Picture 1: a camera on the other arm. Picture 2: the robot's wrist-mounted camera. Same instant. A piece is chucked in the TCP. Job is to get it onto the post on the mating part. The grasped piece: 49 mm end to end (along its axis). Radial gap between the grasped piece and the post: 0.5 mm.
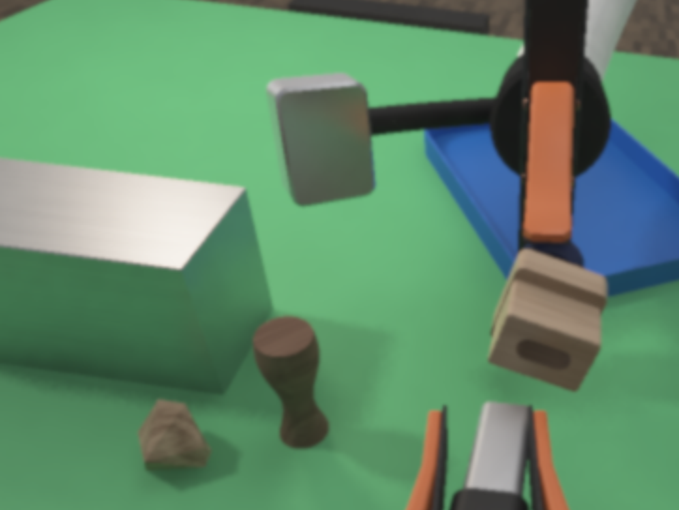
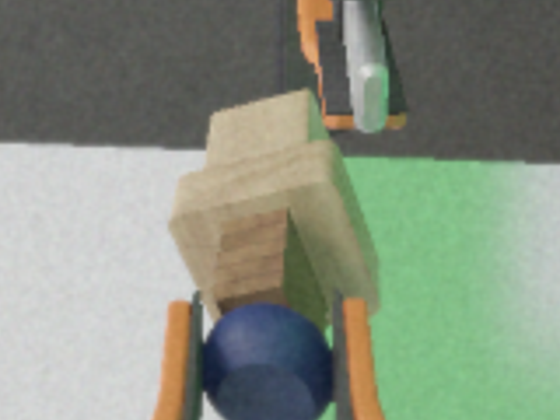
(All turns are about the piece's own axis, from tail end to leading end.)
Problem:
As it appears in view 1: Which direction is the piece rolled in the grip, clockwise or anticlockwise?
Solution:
clockwise

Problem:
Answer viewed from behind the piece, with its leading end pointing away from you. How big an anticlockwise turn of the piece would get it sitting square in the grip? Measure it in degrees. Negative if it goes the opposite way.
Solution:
-18
